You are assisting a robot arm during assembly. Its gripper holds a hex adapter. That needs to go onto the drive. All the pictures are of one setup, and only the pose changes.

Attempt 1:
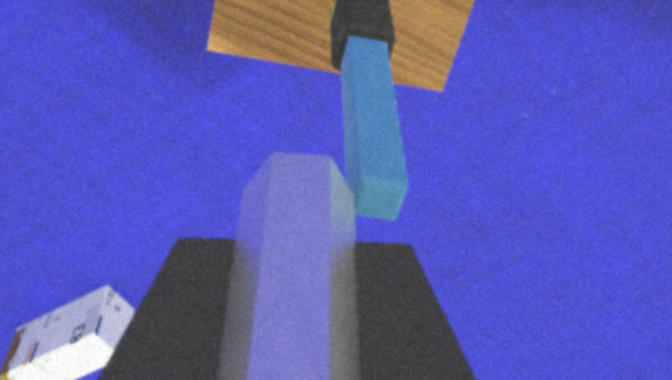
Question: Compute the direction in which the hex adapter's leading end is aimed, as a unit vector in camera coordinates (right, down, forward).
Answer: [0.00, -0.48, 0.88]
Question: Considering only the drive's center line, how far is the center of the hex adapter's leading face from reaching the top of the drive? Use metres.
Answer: 0.0004 m

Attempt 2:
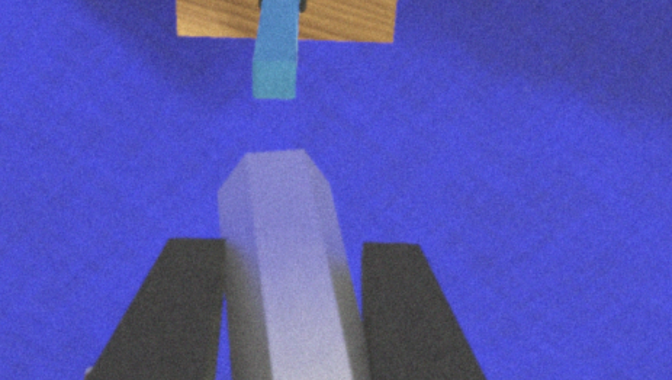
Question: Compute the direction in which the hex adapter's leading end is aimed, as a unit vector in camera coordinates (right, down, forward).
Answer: [-0.17, -0.58, 0.80]
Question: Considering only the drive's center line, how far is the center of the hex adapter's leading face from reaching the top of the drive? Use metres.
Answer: 0.0242 m

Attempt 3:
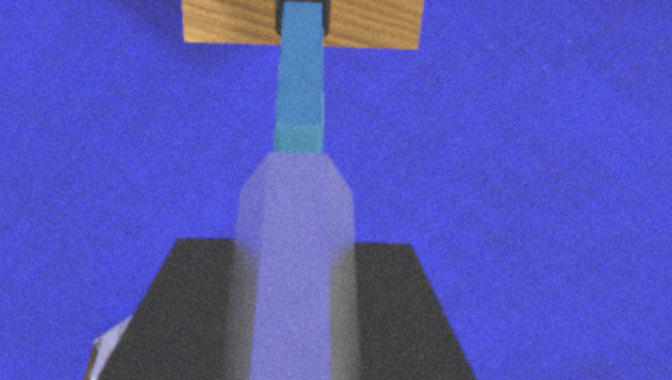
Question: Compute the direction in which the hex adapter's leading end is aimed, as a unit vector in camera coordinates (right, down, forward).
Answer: [-0.02, -0.51, 0.86]
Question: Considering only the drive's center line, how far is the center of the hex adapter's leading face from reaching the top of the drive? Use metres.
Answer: 0.0079 m

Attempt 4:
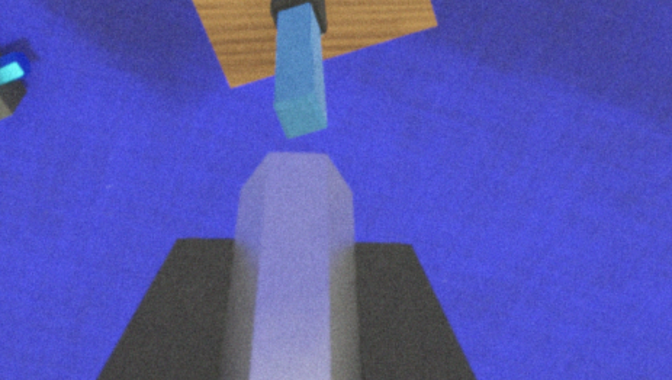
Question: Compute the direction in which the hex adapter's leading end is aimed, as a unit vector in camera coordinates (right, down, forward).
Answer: [-0.02, -0.51, 0.86]
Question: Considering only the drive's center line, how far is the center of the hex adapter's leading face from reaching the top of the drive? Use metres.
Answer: 0.0200 m

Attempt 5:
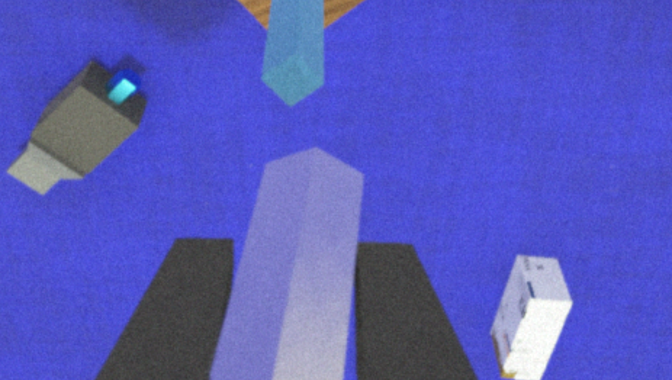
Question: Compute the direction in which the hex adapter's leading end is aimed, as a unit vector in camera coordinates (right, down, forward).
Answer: [0.10, -0.54, 0.83]
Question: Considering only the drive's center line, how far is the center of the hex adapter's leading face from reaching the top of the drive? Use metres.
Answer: 0.0172 m
